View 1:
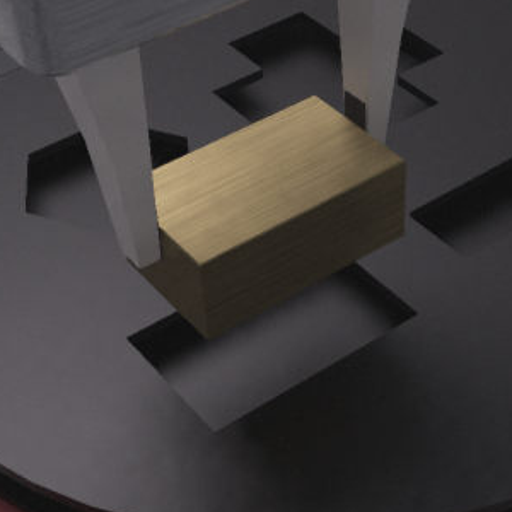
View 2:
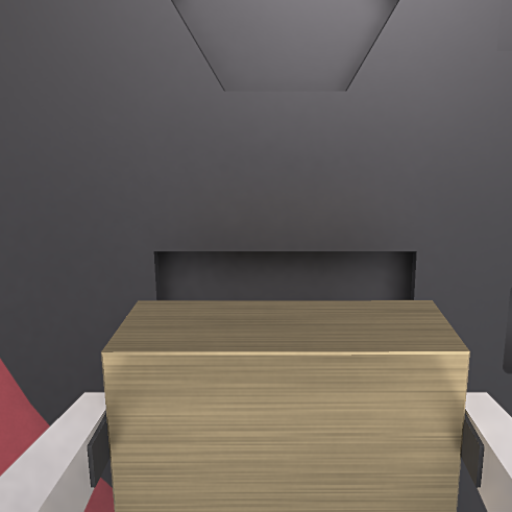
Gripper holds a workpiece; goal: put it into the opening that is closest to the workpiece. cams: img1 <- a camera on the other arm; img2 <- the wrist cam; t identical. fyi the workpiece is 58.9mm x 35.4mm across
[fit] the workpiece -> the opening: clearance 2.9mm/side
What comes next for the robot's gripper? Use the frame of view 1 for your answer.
It's lined up and straight, so slide it straight in.
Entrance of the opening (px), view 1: [272, 325]
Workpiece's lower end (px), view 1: [266, 249]
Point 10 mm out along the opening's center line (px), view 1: [270, 298]
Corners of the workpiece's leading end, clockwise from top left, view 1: [127, 262], [317, 168], [404, 236], [208, 341]
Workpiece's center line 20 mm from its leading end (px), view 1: [262, 185]
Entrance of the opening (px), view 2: [285, 329]
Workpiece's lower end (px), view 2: [285, 380]
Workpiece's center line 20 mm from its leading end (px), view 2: [285, 437]
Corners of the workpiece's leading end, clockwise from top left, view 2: [138, 300], [431, 299], [421, 454], [148, 455]
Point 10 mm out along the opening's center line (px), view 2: [285, 346]
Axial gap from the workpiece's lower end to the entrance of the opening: 2.65 cm
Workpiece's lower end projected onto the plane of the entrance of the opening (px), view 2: [285, 328]
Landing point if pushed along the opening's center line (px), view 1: [272, 325]
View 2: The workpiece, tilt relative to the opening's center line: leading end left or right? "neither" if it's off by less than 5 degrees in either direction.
neither
